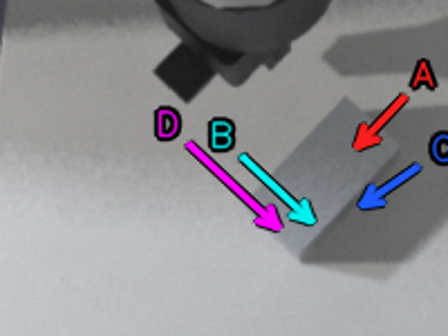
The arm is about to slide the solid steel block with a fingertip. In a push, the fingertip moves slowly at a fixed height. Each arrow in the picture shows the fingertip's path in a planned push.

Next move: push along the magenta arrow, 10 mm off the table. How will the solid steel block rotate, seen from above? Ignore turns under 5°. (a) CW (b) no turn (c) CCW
c
